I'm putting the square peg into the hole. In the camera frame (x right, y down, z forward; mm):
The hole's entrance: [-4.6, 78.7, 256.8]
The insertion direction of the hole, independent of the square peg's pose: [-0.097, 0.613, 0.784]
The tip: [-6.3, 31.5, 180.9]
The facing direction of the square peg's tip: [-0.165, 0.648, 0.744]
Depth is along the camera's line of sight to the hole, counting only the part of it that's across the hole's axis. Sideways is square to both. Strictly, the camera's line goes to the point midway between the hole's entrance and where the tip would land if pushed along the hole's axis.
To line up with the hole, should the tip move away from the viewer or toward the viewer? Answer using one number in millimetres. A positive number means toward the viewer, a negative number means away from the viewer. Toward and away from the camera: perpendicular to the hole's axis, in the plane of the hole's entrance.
-11.1
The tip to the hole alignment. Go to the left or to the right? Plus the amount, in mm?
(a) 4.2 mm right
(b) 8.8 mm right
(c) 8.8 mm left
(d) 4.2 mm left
b
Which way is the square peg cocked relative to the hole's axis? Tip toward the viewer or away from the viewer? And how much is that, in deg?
Toward, 4°
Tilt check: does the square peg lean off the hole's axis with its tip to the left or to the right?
Left
